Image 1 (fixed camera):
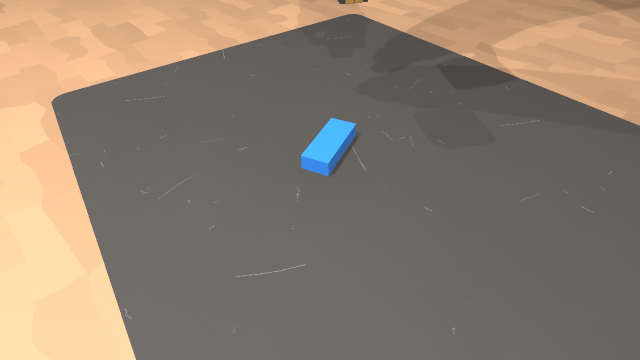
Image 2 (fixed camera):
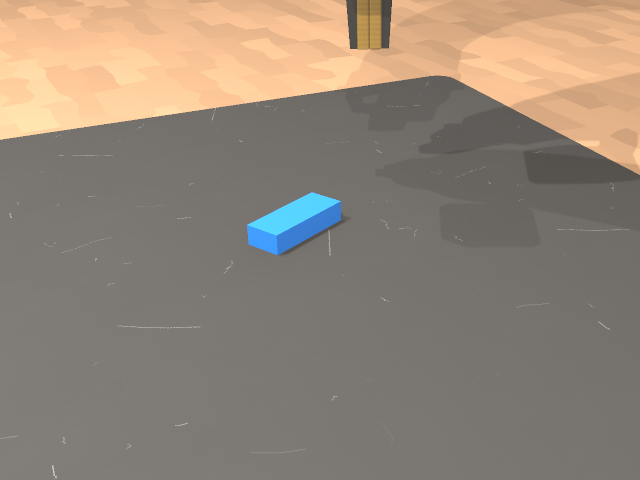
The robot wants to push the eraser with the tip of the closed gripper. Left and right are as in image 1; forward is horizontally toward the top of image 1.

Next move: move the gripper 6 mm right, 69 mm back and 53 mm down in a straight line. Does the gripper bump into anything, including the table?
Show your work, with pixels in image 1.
Path of the gripper's tip: (352, 0) to (363, 101)
Height above the table: 77 mm to 24 mm
Nothing is in the way.
Answer: No
